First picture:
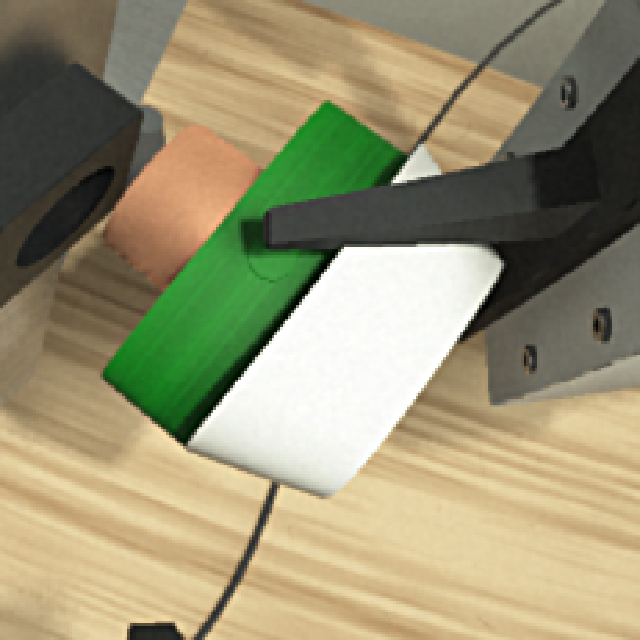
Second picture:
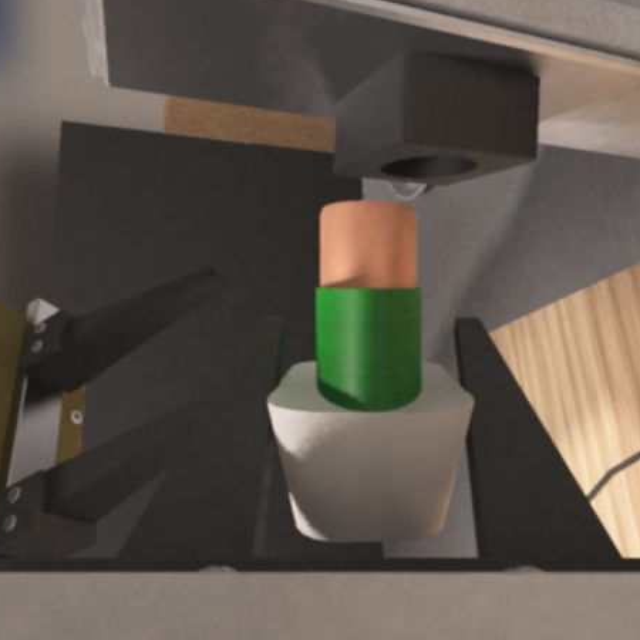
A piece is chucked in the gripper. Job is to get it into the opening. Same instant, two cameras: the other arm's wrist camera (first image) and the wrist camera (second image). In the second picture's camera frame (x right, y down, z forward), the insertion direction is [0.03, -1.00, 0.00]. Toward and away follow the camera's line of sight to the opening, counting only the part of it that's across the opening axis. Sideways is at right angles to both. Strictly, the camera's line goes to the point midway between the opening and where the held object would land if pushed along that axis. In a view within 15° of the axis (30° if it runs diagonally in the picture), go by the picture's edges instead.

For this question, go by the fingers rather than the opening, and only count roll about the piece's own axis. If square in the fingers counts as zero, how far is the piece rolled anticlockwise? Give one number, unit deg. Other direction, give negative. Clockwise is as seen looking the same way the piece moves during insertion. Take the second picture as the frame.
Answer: -1.3
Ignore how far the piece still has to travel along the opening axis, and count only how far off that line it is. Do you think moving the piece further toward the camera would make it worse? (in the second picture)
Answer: Yes
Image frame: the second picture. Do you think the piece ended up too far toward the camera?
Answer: Yes
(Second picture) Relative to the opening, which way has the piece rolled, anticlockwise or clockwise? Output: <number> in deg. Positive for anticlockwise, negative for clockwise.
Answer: 21.4
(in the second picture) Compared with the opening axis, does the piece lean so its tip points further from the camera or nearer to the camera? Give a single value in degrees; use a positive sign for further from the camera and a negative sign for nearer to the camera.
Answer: 0.2
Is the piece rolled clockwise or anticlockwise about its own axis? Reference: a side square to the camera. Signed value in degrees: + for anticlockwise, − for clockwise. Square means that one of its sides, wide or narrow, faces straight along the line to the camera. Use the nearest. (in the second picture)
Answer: -1.2
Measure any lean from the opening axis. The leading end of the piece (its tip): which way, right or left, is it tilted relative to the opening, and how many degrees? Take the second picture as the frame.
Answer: Left, 2.0°
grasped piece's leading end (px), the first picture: (150, 181)
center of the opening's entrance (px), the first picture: (67, 216)
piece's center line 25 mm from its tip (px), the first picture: (272, 275)
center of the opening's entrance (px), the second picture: (427, 168)
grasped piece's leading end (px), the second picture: (368, 209)
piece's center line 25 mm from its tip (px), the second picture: (368, 342)
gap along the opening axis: 10.4 mm
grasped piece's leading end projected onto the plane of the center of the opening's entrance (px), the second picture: (370, 154)
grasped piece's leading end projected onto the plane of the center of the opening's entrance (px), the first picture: (102, 144)
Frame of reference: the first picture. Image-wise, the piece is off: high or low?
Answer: High
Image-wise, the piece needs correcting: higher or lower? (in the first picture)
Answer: Lower
